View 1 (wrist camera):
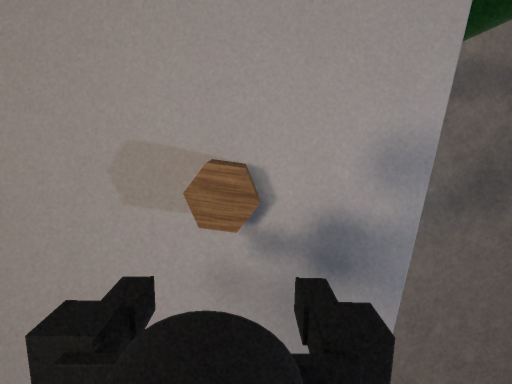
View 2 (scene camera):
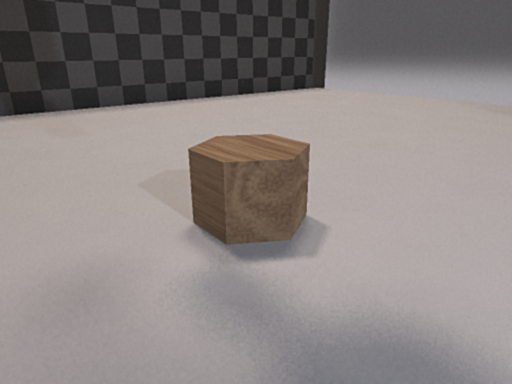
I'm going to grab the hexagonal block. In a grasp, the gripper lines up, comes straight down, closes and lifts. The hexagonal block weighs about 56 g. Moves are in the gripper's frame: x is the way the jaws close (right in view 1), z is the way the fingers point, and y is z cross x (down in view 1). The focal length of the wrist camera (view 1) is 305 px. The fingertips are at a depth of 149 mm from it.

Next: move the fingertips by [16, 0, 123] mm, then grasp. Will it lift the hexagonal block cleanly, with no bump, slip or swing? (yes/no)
no

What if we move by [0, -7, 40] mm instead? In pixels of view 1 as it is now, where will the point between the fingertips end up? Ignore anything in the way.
[230, 250]

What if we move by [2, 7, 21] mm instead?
[231, 285]

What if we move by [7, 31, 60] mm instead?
[242, 291]

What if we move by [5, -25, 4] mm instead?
[236, 240]

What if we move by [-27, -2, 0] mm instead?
[170, 288]

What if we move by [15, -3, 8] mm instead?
[256, 279]
